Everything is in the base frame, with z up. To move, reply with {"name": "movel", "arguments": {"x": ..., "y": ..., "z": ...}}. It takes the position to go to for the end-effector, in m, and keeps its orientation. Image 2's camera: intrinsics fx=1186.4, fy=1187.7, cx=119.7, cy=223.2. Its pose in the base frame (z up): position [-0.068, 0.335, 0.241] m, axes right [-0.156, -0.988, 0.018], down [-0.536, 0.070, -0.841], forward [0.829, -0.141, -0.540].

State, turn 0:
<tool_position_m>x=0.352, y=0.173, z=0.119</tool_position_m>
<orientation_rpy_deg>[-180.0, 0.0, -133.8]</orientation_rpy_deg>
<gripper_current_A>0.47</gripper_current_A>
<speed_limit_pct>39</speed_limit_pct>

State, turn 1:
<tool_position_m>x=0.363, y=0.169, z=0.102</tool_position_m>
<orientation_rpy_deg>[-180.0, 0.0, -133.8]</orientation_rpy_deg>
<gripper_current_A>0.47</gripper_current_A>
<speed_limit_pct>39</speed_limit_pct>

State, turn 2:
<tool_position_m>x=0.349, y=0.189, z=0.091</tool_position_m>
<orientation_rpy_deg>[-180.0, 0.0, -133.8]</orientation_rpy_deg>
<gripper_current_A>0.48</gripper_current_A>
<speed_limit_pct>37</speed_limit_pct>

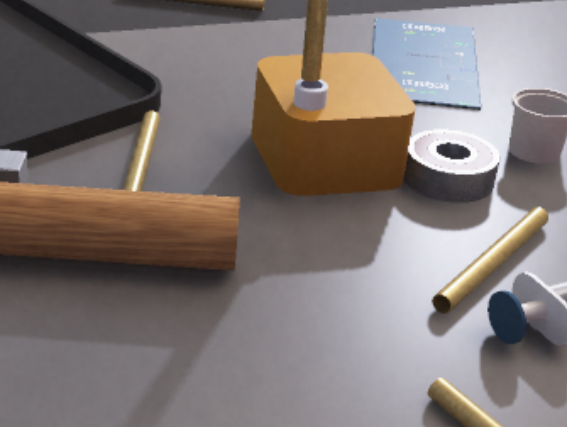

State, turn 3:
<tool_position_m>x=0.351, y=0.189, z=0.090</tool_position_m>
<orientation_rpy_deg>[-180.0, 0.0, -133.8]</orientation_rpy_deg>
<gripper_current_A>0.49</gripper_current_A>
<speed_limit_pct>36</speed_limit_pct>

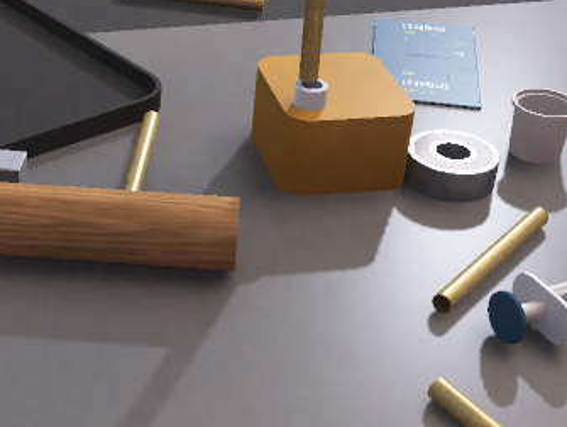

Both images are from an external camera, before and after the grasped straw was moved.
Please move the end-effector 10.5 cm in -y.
{"name": "movel", "arguments": {"x": 0.351, "y": 0.084, "z": 0.090}}

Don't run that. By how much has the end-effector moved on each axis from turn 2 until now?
x=0.002, y=0.000, z=-0.001
